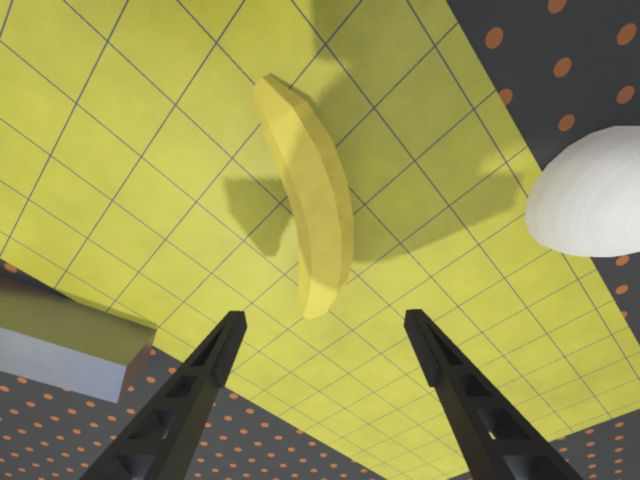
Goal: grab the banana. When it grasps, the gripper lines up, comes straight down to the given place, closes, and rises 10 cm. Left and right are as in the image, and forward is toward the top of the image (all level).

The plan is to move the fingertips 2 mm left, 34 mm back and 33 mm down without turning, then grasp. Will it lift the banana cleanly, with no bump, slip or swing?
No.
